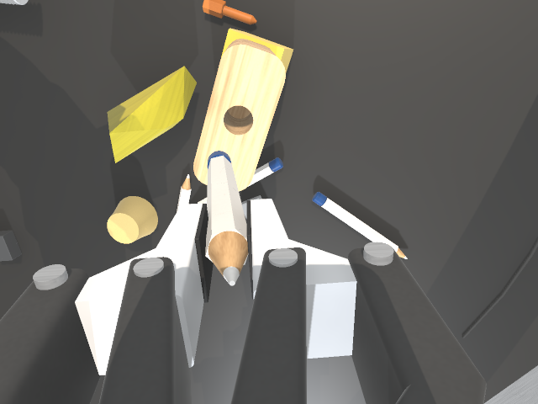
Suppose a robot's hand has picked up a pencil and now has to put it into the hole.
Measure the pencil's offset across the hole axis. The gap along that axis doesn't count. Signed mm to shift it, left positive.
-7.4 mm
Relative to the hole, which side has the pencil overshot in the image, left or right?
Left
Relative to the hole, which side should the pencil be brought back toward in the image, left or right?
Right
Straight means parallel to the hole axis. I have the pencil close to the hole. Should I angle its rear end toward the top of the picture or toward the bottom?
Bottom
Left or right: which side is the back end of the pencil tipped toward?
Right
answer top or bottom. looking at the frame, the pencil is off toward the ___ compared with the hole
bottom
